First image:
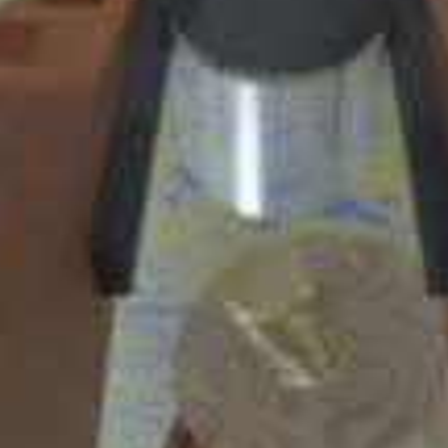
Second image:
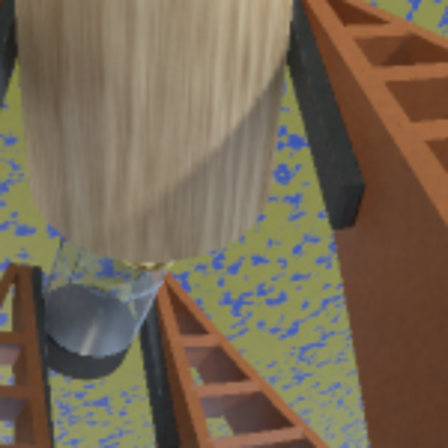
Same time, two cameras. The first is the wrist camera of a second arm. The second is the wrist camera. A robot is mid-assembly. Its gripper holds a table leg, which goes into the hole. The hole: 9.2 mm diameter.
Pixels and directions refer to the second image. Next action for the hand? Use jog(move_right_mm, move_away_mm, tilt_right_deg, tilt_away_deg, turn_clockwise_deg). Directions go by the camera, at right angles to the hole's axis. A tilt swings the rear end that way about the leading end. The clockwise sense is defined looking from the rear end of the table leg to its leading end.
jog(-3.9, 5.8, 13, 7, 0)
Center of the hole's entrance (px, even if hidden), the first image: [279, 142]
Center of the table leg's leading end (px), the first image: [267, 277]
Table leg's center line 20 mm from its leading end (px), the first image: [323, 373]
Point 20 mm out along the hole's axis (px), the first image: [279, 268]
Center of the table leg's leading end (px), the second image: [148, 249]
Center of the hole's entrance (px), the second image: [113, 256]
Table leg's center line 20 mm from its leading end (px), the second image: [150, 134]
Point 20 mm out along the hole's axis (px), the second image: [152, 155]
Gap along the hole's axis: 9.8 mm
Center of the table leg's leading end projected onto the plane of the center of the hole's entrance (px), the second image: [129, 294]
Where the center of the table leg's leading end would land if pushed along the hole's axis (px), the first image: [265, 214]
